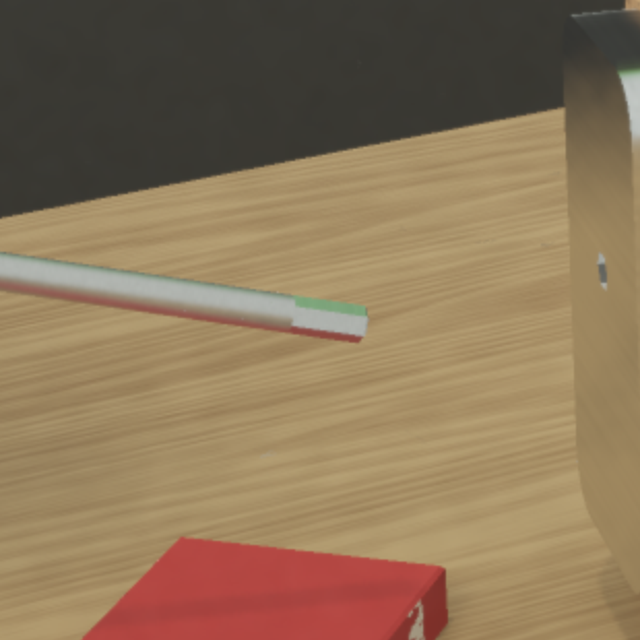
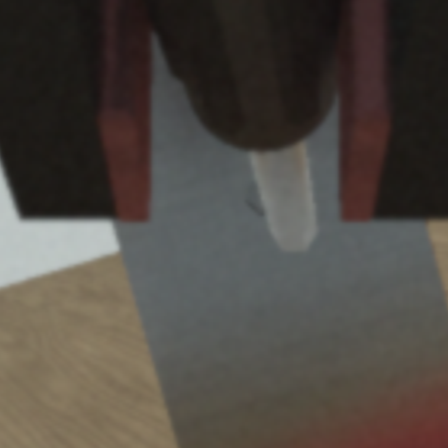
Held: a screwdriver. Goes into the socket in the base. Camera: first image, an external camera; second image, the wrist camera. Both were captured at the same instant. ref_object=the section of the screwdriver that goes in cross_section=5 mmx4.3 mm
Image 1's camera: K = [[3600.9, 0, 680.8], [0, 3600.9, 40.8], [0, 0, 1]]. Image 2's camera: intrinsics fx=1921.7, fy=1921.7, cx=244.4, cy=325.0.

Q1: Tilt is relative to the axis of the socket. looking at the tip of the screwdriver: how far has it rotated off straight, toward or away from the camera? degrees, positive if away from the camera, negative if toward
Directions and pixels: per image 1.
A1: +6.9°

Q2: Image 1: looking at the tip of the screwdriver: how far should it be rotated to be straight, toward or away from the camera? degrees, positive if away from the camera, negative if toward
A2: -6.9°

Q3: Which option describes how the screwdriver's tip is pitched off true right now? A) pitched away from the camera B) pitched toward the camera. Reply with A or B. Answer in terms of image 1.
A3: A

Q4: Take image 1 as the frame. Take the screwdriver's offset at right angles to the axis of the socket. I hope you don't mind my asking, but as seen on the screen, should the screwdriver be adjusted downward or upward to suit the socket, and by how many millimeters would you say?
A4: Upward, 3.3 mm

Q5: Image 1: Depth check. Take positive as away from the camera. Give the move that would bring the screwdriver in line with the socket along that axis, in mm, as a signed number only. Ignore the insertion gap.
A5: +1.1

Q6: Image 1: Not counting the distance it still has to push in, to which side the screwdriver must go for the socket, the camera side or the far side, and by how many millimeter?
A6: To the far side, 1.1 mm.

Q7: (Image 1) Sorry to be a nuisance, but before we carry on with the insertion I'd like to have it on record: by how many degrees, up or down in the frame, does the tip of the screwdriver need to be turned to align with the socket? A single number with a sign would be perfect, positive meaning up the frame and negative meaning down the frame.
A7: +14.8°

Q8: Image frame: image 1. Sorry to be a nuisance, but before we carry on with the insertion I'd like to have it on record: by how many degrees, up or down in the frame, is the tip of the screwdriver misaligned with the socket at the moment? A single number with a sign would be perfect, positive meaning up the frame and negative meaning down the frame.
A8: -14.8°
